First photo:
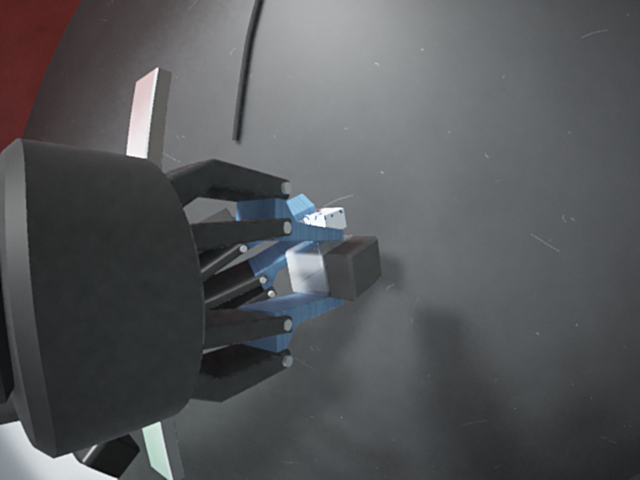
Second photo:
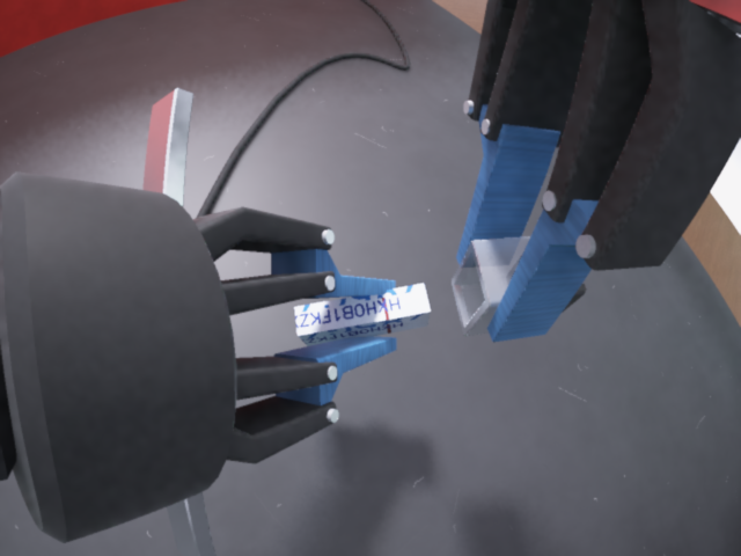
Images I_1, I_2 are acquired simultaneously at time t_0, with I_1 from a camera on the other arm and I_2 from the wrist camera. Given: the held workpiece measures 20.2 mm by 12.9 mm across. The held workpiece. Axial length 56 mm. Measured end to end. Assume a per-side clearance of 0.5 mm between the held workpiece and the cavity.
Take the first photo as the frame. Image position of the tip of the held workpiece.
(335, 221)
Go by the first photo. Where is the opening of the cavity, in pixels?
(306, 262)
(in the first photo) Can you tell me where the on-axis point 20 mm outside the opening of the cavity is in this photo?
(279, 260)
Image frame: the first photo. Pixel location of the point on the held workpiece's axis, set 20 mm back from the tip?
(313, 221)
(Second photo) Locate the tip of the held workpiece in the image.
(425, 305)
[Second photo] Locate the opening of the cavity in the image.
(468, 291)
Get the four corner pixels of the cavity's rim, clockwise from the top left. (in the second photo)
(471, 258), (482, 297), (464, 321), (456, 286)
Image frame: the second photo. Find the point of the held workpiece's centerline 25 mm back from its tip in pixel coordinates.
(370, 316)
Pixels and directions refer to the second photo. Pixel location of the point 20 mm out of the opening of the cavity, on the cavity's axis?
(411, 298)
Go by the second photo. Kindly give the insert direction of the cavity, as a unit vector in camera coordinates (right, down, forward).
[0.99, -0.10, 0.10]
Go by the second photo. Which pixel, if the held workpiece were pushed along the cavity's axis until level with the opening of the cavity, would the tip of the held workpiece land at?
(436, 304)
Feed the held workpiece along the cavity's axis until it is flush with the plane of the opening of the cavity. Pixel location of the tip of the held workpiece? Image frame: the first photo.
(342, 221)
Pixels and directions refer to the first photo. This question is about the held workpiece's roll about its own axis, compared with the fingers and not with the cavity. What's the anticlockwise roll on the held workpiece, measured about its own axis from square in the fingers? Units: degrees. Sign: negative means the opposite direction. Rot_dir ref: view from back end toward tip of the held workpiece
24
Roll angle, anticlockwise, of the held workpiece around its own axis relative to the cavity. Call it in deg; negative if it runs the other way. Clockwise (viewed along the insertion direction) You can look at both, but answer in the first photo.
-1
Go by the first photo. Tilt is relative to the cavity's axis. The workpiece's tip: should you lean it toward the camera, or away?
away
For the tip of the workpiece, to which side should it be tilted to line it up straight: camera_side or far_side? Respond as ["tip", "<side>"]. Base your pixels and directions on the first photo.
["tip", "far_side"]
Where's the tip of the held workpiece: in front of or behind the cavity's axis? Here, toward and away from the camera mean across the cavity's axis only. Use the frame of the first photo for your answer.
Behind
